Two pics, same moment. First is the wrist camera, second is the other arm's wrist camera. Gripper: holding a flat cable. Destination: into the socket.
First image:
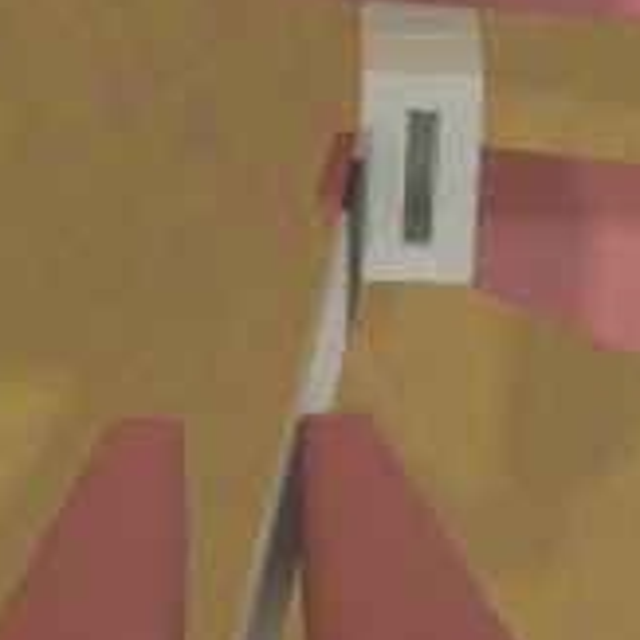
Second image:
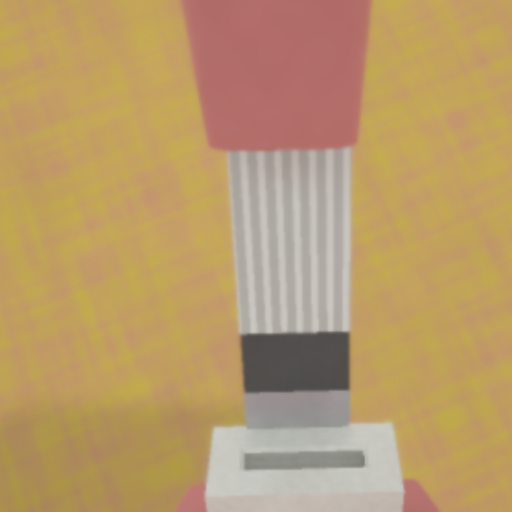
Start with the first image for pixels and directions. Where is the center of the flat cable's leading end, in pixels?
(364, 187)
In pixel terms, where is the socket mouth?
(419, 181)
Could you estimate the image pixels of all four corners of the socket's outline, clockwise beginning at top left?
(406, 112), (436, 112), (430, 247), (402, 246)
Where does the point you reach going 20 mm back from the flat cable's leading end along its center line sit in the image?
(318, 384)
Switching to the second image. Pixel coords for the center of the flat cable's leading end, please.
(297, 425)
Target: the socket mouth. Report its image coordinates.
(303, 457)
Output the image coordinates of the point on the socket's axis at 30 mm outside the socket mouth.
(296, 131)
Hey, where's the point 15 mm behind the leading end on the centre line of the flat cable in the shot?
(293, 278)
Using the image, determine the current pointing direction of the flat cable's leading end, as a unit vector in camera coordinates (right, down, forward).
[0.02, 0.91, 0.42]
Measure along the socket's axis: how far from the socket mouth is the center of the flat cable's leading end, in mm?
0 mm
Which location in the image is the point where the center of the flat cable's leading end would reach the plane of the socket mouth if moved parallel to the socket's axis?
(297, 427)
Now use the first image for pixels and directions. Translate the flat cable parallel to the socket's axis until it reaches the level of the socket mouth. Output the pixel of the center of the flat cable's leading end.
(364, 185)
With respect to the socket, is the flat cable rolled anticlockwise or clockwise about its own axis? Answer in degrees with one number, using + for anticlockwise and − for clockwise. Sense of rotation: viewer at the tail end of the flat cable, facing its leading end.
0
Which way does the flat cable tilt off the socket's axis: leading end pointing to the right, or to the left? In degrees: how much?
7° right
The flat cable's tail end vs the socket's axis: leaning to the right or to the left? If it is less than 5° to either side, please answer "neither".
Left
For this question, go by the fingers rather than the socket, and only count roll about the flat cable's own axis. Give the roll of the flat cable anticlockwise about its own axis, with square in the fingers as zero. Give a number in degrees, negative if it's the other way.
0
